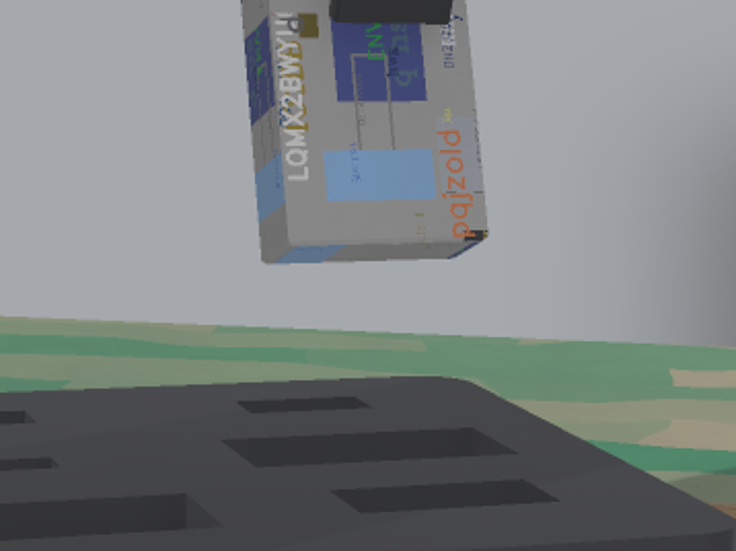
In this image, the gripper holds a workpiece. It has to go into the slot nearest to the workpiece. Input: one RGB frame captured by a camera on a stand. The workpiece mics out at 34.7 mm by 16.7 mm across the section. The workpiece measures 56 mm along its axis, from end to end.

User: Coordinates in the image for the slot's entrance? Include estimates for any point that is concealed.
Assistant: (444, 495)

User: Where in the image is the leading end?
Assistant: (375, 252)

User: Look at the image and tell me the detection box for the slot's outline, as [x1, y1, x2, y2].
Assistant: [328, 479, 561, 513]

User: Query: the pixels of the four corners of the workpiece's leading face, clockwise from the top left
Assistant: (266, 264), (291, 246), (483, 240), (453, 258)

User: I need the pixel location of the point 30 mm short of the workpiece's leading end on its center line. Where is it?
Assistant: (359, 79)

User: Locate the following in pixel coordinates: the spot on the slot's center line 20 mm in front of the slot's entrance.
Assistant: (447, 380)

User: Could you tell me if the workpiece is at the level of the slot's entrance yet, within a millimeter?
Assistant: No

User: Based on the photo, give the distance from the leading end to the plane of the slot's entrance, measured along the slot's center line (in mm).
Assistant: 42.2 mm

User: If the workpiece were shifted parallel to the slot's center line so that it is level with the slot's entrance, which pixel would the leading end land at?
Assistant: (369, 500)

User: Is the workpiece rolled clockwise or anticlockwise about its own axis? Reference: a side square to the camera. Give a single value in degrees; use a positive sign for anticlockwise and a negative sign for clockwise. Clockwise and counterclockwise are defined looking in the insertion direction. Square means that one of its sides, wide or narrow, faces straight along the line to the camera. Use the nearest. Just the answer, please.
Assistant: +18

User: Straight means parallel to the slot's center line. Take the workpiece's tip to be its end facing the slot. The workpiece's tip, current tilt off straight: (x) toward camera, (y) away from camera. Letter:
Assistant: x

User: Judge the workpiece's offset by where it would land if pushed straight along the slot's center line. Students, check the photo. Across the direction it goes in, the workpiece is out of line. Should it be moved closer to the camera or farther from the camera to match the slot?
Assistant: Farther

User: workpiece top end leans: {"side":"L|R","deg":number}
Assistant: {"side":"L","deg":7}
